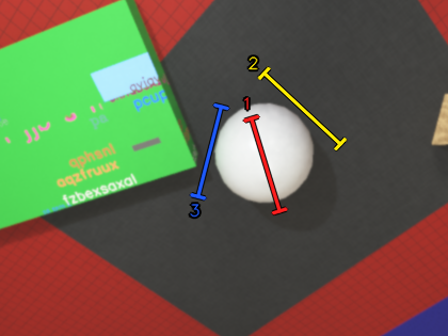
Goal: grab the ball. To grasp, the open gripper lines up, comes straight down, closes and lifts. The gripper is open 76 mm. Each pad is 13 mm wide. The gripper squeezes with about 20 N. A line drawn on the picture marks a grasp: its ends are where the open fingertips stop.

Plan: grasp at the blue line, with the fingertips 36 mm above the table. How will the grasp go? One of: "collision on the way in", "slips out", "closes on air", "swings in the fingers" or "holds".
slips out
